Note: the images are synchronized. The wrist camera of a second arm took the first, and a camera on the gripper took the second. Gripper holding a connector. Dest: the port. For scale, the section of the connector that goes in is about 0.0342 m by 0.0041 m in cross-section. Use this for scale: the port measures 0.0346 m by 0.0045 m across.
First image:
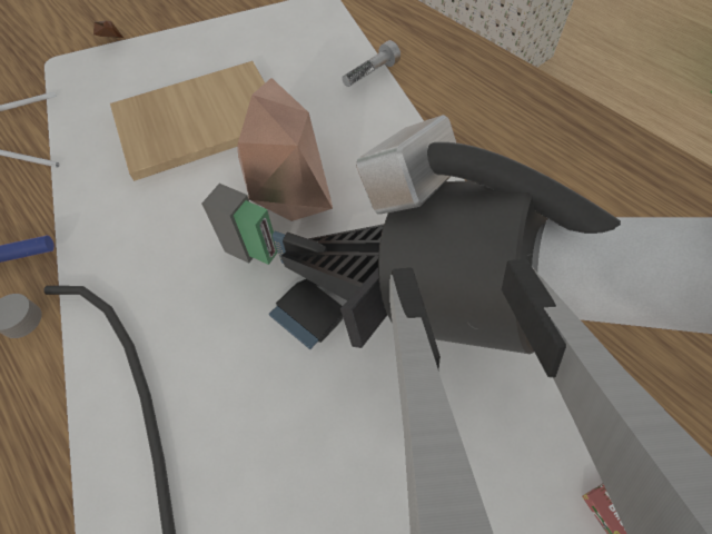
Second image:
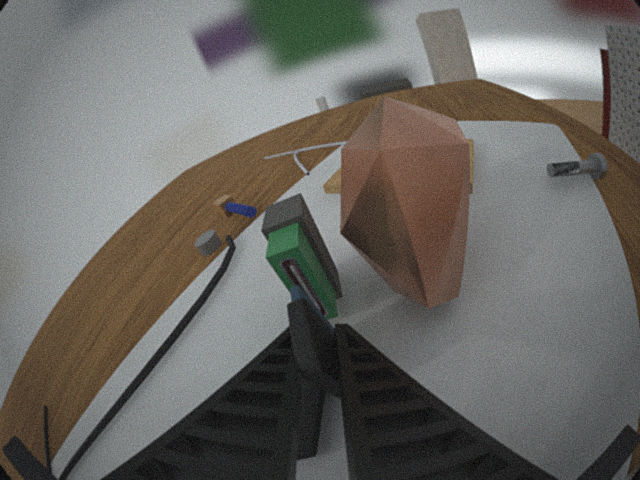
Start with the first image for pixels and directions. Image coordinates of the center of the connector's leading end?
(278, 247)
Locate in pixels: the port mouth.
(268, 238)
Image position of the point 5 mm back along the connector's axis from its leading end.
(285, 250)
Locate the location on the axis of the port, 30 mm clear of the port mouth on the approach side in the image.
(311, 258)
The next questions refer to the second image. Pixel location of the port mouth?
(306, 291)
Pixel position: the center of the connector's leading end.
(314, 312)
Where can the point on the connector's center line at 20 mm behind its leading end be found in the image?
(325, 357)
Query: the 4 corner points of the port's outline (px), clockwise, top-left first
(280, 262), (292, 258), (327, 314), (317, 317)
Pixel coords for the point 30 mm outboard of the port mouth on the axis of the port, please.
(310, 362)
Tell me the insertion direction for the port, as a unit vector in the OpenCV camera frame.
[-0.08, -0.57, 0.82]
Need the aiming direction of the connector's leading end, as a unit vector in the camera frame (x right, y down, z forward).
[-0.19, -0.55, 0.81]
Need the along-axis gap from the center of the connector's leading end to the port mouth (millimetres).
6
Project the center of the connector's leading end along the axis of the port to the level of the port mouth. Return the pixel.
(314, 300)
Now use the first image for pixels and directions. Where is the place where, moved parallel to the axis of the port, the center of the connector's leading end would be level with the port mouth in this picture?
(270, 244)
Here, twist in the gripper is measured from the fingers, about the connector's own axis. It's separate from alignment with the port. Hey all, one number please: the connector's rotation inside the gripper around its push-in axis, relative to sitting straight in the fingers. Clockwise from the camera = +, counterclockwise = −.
-24°
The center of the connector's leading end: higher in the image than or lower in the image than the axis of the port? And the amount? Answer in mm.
2 mm lower
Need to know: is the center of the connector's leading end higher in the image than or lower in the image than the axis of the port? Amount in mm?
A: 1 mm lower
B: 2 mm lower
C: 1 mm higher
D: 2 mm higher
B
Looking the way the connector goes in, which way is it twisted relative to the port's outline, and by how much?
Counterclockwise, 3°
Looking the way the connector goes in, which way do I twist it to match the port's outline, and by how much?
Clockwise, 3°
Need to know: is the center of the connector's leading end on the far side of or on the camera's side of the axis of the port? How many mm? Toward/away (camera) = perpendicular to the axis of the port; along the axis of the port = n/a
6 mm to the far side
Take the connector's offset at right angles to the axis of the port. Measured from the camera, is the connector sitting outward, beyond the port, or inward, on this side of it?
Outward
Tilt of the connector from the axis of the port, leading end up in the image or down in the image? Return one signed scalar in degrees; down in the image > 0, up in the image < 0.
+5
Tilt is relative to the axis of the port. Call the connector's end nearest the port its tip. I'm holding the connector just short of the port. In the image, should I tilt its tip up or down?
Up
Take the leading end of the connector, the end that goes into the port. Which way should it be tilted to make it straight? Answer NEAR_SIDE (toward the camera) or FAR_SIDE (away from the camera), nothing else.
FAR_SIDE
